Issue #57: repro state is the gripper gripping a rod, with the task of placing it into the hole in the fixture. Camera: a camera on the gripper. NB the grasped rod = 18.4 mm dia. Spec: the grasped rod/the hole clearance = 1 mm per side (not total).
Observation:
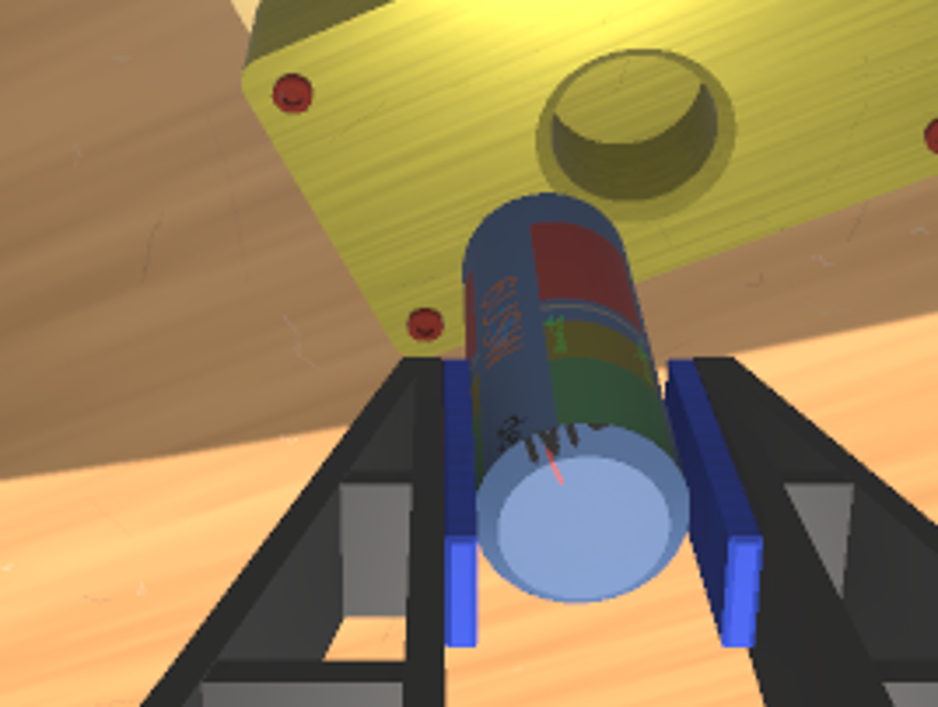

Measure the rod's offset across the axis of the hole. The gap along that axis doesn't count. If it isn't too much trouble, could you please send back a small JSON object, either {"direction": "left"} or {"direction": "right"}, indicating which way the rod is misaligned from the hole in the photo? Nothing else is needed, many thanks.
{"direction": "left"}

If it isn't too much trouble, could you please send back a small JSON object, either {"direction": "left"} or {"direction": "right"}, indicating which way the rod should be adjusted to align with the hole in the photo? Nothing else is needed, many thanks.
{"direction": "right"}

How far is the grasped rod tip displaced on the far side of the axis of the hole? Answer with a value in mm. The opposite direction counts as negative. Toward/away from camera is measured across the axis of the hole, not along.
+2.8

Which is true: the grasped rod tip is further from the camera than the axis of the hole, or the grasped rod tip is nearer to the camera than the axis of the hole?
further

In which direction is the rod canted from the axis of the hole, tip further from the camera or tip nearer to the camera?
further

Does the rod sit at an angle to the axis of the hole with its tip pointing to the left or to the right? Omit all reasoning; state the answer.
left
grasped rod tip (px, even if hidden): (543, 261)
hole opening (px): (635, 138)
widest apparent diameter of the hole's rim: 170 px
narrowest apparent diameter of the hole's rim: 145 px
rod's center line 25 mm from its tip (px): (559, 368)
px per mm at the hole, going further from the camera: 7.2
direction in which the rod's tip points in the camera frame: [-0.01, -0.47, 0.88]
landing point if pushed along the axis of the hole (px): (535, 174)
